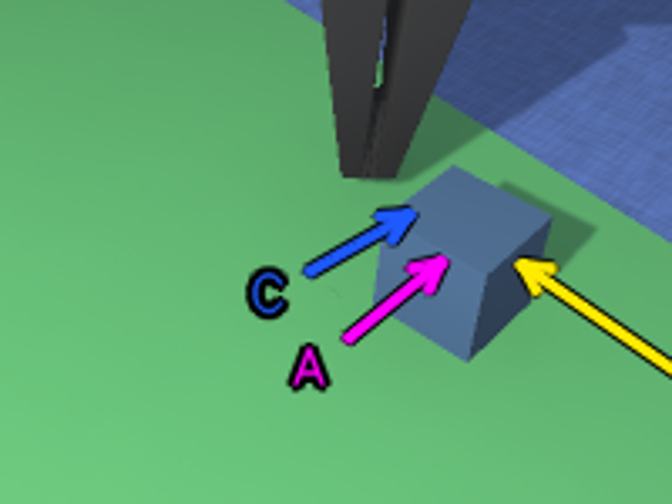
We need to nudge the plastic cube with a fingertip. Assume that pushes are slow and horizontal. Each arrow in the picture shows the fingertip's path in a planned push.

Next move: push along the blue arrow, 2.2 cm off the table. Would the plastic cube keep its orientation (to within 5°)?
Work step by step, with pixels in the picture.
The push goes from (309, 271) to (409, 214).
In the picture, it goes mostly right.
The center of mass is at (460, 261). Projected to the push's height, it's at (465, 236).
The push's line passes above the center of mass.
Pushing right, above the center of mass, turns it clockwise.
Answer: No
